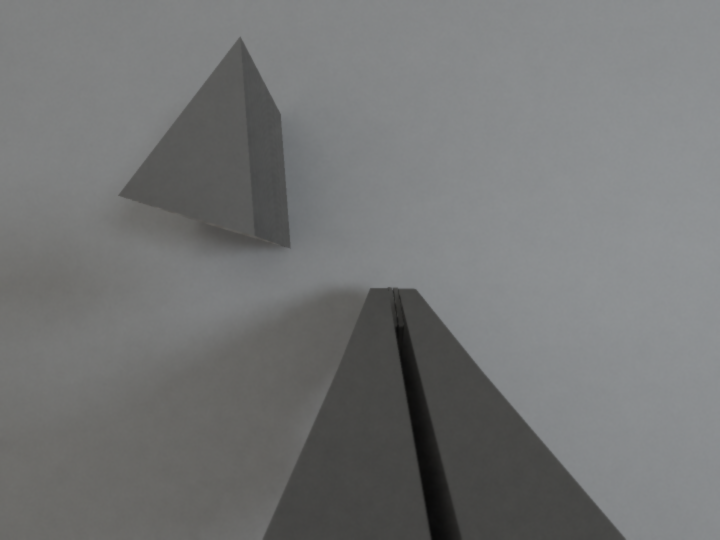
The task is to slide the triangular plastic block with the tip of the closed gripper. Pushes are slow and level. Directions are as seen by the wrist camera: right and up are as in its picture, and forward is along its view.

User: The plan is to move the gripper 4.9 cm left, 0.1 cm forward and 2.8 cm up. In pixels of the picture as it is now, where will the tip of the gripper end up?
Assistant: [256, 229]

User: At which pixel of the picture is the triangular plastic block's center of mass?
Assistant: [235, 178]

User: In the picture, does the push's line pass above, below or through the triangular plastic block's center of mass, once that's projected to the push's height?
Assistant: Below it

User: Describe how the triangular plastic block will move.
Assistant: It slides, and turns clockwise by about 25° (seen from above).

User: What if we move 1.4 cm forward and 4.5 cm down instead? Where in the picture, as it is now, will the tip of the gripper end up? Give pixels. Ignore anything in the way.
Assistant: [387, 414]
